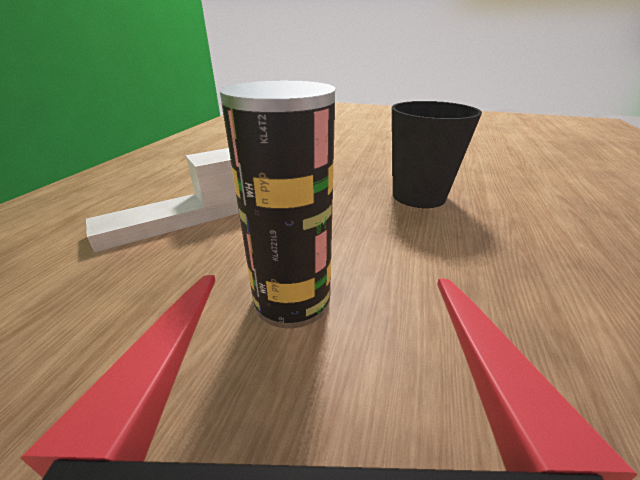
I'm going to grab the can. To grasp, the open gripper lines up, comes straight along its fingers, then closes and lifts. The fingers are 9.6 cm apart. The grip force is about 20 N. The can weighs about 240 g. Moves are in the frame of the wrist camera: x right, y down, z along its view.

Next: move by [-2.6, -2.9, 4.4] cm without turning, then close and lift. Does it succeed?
Yes

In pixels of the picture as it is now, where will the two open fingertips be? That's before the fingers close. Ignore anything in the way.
[195, 218] and [363, 220]
